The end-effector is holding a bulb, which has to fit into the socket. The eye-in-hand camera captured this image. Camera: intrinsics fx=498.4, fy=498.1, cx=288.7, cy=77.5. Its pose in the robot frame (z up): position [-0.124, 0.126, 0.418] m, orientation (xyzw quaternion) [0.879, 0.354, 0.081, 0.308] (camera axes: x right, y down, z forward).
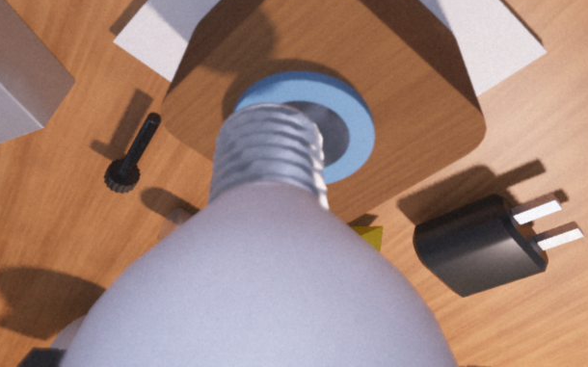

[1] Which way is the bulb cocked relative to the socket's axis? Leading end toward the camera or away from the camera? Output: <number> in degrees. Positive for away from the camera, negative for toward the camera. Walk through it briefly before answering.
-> If it were straight, the bulb would be seen about 45° from end-on
It's seen about 43° from end-on
Its rear end leans 45 - 43 = 2° toward the camera, so its leading end points away from the camera
=> +2
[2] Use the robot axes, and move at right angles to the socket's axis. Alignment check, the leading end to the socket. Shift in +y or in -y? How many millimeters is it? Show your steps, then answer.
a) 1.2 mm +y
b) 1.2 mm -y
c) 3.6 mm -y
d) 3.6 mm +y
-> Move right ≈ 8.3 mm, along [0.79, 0.61, 0.00]
Move away from the camera ≈ 11.0 mm, along [0.61, -0.79, 0.00]
y: 8.3 × 0.61 + 11.0 × -0.79 = -3.6 mm
=> c
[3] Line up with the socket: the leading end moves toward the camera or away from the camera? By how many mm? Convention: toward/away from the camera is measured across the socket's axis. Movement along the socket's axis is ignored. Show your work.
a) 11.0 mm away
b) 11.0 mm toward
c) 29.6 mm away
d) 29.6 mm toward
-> Leading end at [269, 140], socket at [301, 137]
Gap along the axis ≈ 13.7 mm
Pushed straight in, it lands at [274, 104]
Its miss has a component of 29.9 px toward the camera
Scale that way ≈ 2.71 px/mm
Offset = 29.9 / 2.71 = 11.0 mm
=> a
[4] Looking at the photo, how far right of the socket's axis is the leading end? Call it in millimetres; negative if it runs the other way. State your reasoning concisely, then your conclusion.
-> Leading end at [269, 140], socket at [301, 137]
Gap along the axis ≈ 13.7 mm
Pushed straight in, it lands at [274, 104]
Its miss has a component of 30.2 px left
Scale that way ≈ 3.65 px/mm
Offset = 30.2 / 3.65 = 8.3 mm
=> -8.3
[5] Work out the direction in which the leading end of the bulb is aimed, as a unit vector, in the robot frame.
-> [-0.05, -0.08, -1.00]
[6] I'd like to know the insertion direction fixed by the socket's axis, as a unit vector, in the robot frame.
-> [0.00, 0.00, -1.00]
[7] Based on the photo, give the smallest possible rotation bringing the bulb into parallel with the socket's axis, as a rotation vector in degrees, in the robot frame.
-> [5, -3, 0]
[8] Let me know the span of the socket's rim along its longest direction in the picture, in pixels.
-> 96
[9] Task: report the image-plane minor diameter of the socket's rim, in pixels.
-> 70
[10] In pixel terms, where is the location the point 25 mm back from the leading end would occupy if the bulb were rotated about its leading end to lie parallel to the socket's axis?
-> [256, 225]
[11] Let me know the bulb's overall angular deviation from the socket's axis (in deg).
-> 5
